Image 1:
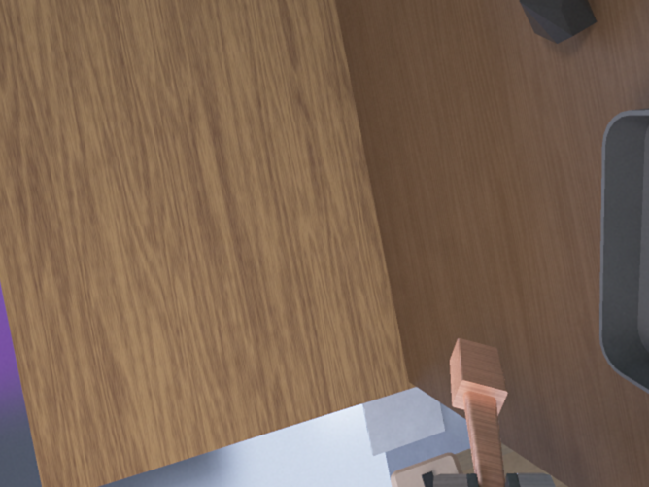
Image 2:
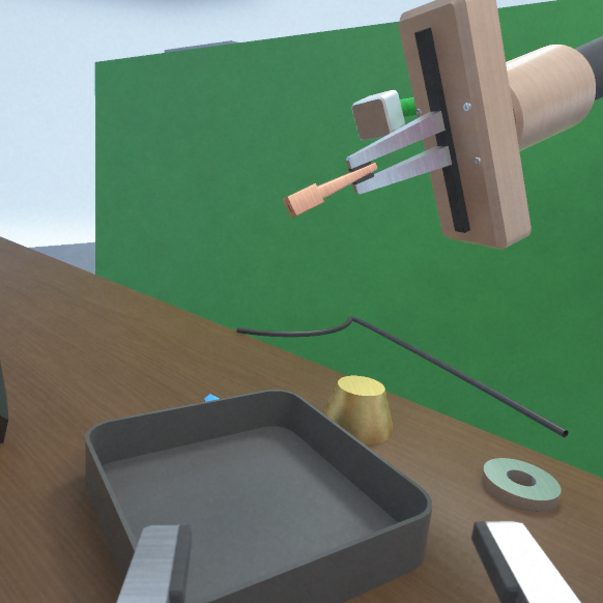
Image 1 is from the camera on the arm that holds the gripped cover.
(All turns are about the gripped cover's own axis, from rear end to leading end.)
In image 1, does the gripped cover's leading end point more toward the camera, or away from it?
Away

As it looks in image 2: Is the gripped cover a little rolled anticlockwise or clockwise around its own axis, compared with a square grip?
Anticlockwise

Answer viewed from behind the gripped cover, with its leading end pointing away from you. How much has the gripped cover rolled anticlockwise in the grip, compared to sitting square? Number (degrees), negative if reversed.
-16
